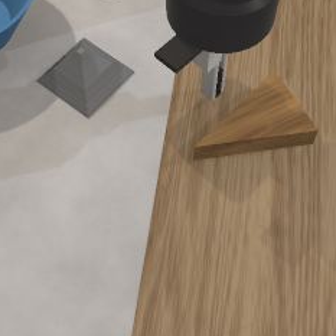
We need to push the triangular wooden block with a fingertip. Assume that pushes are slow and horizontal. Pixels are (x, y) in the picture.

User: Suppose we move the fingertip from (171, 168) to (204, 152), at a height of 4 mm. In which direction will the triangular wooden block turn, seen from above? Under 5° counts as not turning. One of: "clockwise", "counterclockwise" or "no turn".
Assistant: no turn
